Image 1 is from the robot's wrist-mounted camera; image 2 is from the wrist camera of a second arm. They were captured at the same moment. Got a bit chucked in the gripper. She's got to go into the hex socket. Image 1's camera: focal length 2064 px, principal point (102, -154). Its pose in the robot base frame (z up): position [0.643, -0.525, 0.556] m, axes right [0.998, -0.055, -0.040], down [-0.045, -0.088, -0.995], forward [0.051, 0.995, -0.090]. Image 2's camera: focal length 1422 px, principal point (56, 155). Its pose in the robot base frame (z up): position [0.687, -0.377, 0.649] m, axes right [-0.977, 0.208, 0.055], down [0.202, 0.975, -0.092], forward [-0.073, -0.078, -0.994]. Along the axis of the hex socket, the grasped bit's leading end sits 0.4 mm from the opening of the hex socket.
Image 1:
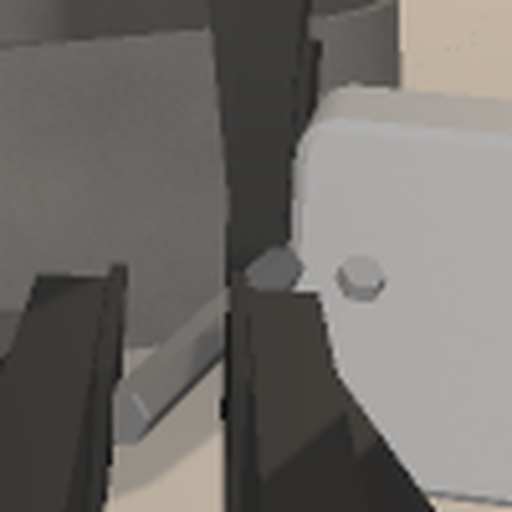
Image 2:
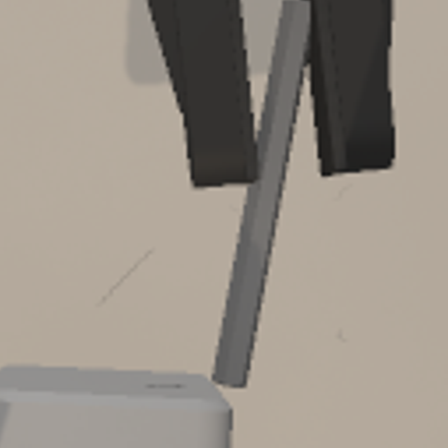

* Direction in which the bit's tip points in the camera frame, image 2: [-0.19, 0.98, -0.05]

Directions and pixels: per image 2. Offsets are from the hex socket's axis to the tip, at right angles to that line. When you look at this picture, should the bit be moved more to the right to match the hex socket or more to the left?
left
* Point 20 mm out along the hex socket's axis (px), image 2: (173, 187)

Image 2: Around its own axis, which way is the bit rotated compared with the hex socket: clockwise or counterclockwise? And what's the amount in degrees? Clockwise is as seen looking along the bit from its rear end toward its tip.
9° counterclockwise
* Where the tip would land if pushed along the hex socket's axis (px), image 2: (228, 389)
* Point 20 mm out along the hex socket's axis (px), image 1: (340, 354)
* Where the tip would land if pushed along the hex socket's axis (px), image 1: (284, 265)
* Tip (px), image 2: (228, 385)
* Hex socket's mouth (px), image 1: (360, 278)

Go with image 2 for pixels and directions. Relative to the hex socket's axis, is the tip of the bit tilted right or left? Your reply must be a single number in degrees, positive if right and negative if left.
-9

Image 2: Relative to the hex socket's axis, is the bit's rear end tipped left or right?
Right
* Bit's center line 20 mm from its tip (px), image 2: (265, 189)
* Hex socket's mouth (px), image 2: (165, 385)
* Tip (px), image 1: (283, 266)
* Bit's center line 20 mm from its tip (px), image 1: (212, 333)

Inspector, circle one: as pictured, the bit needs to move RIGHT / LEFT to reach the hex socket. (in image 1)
Right

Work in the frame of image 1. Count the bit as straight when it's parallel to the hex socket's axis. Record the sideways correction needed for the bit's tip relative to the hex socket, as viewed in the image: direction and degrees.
Left, 8°
